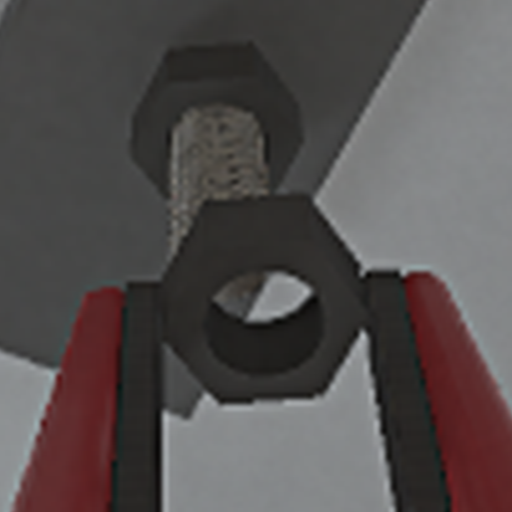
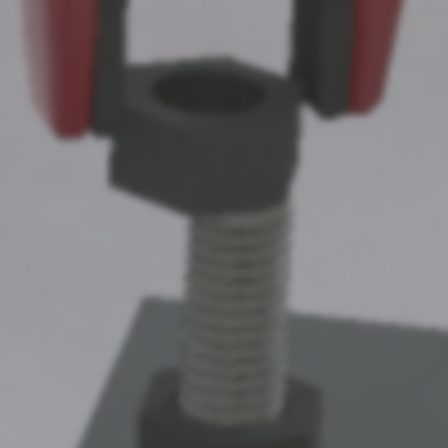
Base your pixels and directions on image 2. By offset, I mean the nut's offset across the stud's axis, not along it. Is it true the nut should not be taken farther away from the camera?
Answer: No

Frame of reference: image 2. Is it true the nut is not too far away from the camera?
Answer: Yes

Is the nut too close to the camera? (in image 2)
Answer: Yes.

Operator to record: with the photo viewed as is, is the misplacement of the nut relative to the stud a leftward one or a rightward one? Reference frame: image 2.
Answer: Leftward

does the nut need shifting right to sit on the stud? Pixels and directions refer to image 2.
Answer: yes
